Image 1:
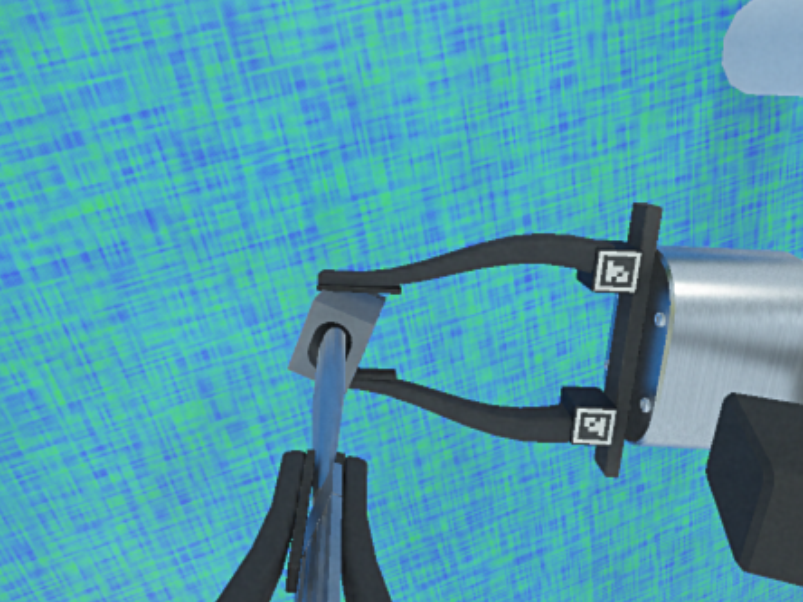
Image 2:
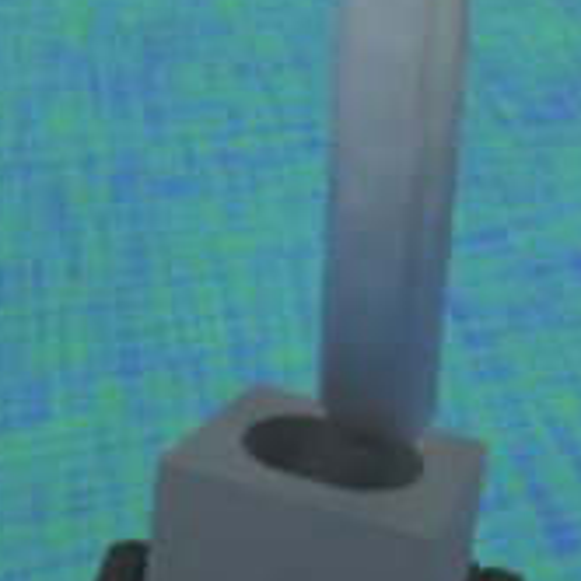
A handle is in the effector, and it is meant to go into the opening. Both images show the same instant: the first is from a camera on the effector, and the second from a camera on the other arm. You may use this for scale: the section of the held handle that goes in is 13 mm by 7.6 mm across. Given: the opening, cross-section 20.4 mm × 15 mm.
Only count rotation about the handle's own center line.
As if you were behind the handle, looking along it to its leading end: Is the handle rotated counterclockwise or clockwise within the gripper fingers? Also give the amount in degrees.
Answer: clockwise, 16°

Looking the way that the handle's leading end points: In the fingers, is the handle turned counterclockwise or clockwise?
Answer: clockwise
